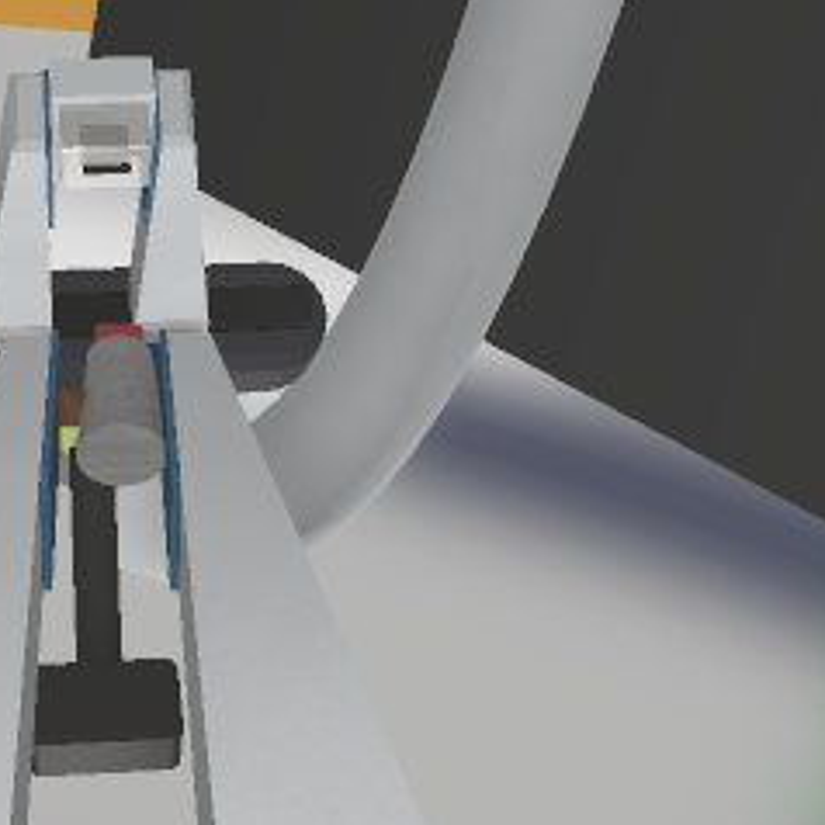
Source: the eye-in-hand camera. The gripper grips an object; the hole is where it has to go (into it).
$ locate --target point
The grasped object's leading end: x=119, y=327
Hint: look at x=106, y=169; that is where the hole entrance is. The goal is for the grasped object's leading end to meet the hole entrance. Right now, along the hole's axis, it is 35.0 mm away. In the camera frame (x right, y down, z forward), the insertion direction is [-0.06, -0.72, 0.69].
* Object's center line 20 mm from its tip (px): x=120, y=389
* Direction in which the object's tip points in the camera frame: [-0.01, -0.39, 0.92]
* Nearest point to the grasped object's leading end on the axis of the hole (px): x=119, y=321
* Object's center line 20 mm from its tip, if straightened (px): x=127, y=431
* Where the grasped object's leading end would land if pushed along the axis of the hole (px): x=106, y=176

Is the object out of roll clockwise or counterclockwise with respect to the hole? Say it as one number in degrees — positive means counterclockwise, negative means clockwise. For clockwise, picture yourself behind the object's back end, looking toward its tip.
0.0

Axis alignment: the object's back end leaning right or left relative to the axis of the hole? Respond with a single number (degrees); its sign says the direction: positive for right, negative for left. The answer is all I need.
-1.4

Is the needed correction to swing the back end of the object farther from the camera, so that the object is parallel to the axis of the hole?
Yes

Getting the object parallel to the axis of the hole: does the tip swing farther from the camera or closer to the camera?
Closer

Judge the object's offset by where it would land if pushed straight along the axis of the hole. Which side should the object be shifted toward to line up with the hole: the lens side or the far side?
the lens side

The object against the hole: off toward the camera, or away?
away
